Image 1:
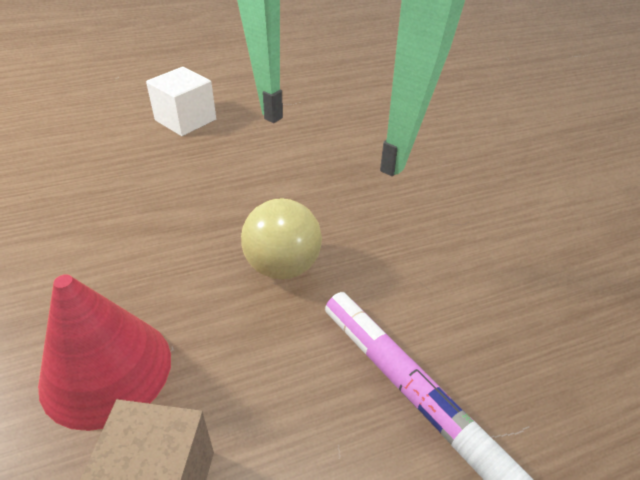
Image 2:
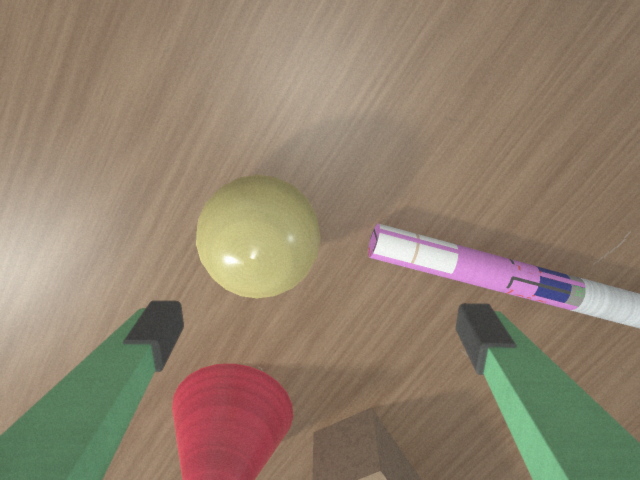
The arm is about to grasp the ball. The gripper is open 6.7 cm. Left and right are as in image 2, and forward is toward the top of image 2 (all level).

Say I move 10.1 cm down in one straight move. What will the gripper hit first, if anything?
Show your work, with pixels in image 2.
Path of the gripper's tip: [319, 315] to [320, 193]
Height above the table: 10.0 cm to -0.1 cm
After 5.3 cm, a finger hits the ball at [225, 240].
Answer: The ball
